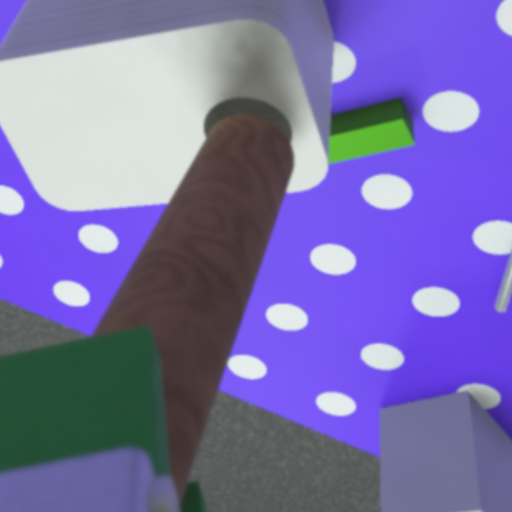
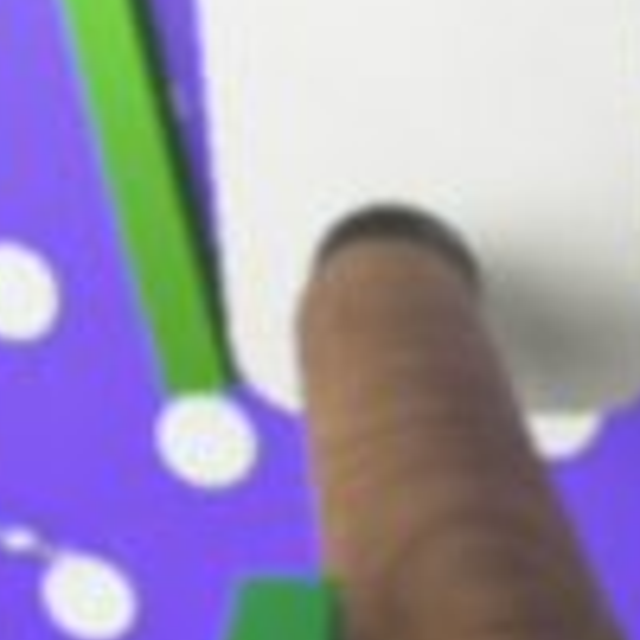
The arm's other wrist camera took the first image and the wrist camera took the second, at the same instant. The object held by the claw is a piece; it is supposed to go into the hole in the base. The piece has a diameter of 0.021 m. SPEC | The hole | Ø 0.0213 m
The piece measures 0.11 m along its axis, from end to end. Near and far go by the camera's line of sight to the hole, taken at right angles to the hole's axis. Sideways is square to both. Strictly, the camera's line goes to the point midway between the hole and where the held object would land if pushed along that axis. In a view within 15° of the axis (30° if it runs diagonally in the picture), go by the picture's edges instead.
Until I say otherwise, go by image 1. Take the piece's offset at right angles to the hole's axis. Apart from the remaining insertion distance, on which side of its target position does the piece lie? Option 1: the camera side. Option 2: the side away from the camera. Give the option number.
1
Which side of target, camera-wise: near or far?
Near.
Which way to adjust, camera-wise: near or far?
Far.
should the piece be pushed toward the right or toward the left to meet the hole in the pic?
toward the left
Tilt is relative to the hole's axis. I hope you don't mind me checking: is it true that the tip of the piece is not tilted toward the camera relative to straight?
Yes
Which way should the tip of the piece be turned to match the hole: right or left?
Left
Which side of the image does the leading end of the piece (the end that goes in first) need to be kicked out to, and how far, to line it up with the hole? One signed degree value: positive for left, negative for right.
7°
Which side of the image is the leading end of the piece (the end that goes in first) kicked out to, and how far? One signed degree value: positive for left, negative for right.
-7°
